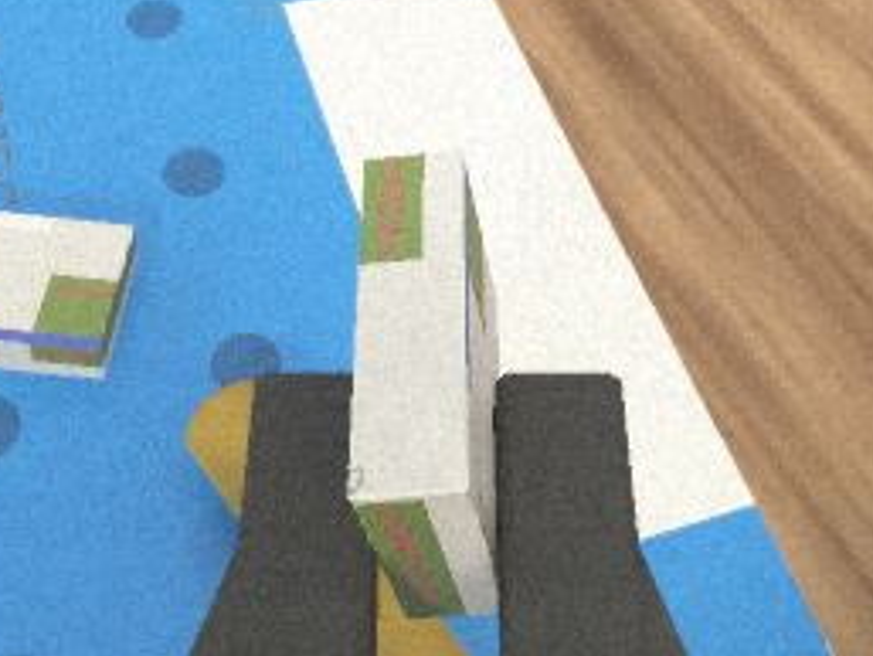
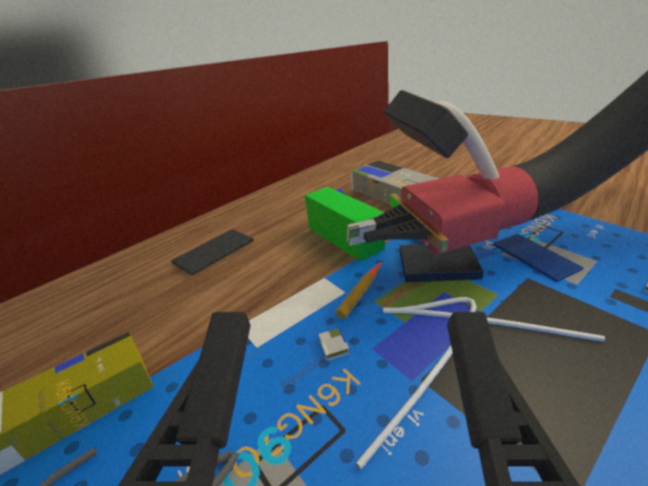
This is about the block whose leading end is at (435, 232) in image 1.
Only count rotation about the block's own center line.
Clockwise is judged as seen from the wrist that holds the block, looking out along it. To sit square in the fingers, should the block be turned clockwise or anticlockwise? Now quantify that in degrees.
9° clockwise

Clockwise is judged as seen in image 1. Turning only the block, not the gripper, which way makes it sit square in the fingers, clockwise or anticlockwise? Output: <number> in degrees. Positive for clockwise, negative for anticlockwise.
9

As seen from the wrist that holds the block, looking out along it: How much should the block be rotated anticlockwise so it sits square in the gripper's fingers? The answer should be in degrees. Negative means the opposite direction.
-9

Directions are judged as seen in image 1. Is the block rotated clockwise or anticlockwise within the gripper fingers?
anticlockwise
